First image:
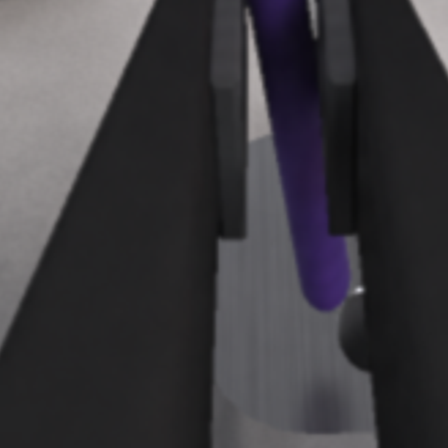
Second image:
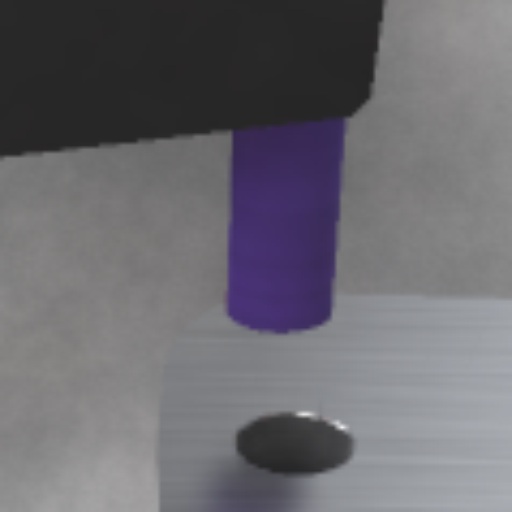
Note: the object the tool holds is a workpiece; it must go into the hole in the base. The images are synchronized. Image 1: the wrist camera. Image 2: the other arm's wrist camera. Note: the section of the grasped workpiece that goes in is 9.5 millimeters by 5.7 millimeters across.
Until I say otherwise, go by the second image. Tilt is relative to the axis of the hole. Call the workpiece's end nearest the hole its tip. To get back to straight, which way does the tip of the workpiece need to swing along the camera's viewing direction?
Away from the camera
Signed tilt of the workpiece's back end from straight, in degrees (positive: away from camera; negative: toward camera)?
+6.0°
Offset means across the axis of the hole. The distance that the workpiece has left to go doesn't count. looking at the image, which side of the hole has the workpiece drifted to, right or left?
left
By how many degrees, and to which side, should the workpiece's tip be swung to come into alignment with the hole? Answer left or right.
2.6 degrees, left
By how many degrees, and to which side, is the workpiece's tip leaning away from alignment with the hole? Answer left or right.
2.6 degrees, right
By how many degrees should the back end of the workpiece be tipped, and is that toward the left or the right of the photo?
2.6°, toward the right.
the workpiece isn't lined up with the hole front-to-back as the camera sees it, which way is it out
back, away from the camera
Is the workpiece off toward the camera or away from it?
away
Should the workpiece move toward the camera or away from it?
toward
